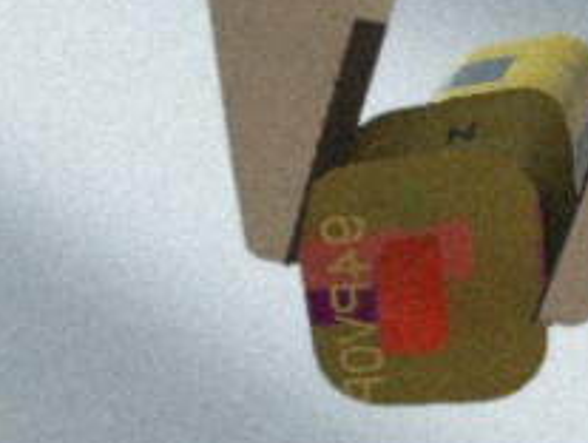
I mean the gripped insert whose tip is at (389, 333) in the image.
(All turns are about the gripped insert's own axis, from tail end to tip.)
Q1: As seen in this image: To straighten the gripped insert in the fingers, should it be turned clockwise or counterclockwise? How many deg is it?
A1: clockwise, 20°
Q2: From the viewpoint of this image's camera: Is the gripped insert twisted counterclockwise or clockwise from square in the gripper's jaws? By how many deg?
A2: counterclockwise, 20°
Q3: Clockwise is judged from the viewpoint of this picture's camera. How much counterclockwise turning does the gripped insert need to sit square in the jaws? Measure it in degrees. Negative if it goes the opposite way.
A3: -20
